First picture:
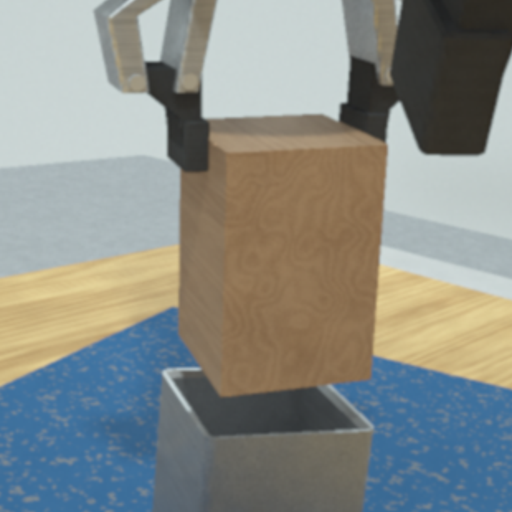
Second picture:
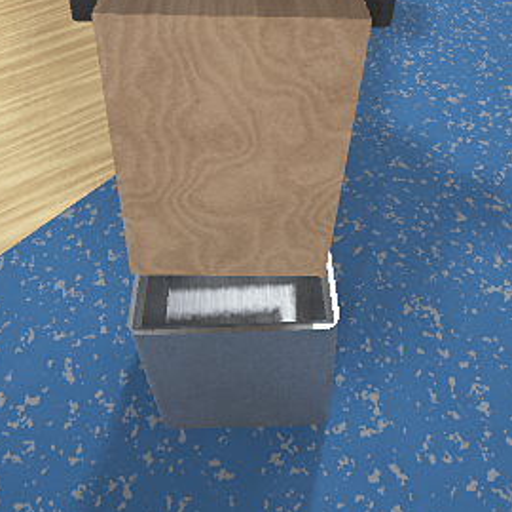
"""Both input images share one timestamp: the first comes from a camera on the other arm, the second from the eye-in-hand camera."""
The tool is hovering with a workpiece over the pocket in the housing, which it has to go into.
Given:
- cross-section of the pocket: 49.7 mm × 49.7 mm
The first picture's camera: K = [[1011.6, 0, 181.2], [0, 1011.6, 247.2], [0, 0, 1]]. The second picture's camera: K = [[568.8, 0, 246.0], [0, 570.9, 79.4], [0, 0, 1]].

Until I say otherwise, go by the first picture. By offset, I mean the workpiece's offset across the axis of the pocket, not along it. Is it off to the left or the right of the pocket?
right

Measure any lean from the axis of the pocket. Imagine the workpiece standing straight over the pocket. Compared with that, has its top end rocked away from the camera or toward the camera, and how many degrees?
Toward the camera, 4 degrees.

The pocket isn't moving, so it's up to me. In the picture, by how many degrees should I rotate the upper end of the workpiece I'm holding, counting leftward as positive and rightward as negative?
-3°

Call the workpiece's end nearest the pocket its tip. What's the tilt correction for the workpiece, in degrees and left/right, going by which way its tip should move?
3° left

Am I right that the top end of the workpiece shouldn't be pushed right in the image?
No

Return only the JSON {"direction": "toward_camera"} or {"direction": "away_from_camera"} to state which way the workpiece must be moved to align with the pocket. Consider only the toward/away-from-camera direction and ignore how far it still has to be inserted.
{"direction": "away_from_camera"}
